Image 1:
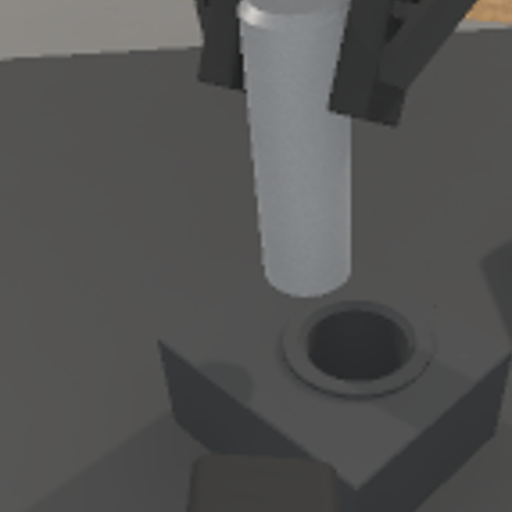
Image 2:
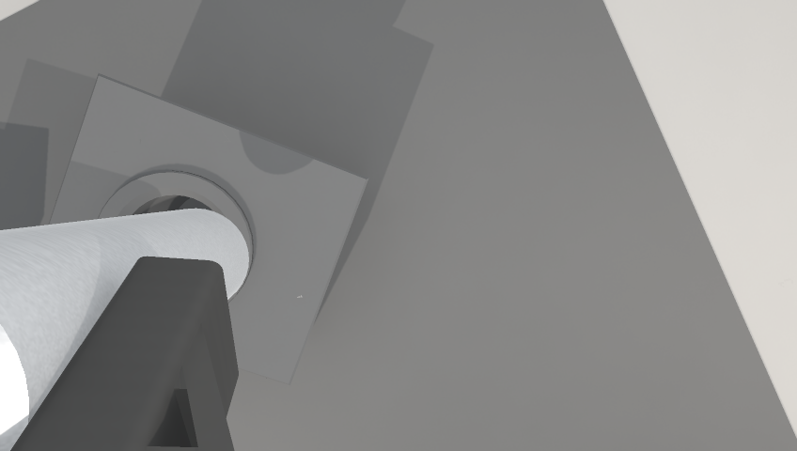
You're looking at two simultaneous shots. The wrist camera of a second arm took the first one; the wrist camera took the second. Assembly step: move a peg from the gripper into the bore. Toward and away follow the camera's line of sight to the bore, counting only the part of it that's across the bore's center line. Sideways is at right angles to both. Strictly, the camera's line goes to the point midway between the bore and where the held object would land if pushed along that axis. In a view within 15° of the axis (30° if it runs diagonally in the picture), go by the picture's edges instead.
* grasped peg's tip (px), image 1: (308, 273)
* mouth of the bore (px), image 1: (357, 339)
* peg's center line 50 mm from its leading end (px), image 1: (298, 84)
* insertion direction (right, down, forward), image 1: [0.02, 0.70, 0.72]
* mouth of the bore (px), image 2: (173, 248)
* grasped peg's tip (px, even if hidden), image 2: (200, 257)
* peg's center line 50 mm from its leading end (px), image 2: (29, 331)
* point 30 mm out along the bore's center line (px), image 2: (105, 272)
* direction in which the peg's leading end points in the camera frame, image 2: [-0.09, -0.08, 0.99]
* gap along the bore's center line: 18.3 mm
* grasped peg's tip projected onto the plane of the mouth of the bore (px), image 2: (225, 245)
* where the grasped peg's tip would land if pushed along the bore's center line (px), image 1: (309, 327)
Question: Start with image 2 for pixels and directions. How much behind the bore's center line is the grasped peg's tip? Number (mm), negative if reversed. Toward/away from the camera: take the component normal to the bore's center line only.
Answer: -12.4
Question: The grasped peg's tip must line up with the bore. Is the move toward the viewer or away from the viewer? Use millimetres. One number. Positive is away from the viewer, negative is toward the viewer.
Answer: 12.4
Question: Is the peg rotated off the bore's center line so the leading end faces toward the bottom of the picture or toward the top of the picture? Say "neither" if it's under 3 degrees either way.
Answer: neither
